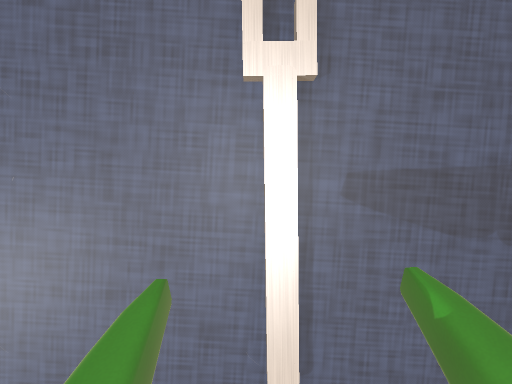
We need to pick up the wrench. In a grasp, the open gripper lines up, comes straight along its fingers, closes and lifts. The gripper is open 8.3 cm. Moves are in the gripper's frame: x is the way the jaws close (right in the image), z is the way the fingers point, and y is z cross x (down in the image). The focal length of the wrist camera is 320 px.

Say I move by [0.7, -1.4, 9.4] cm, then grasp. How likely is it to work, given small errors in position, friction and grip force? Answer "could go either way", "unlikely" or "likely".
unlikely

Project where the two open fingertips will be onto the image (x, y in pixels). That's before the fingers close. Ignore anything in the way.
[210, 153] and [350, 147]

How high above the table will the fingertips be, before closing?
1.8 cm

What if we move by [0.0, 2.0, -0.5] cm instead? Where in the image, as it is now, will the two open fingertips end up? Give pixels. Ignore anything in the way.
[175, 340] and [398, 330]

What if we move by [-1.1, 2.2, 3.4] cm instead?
[169, 272] and [341, 264]

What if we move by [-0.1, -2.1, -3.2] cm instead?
[122, 327] and [471, 310]

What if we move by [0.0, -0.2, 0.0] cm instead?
[168, 286] and [402, 275]

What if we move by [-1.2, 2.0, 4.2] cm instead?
[169, 257] and [335, 249]

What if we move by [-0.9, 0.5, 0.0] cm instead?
[146, 301] and [374, 290]
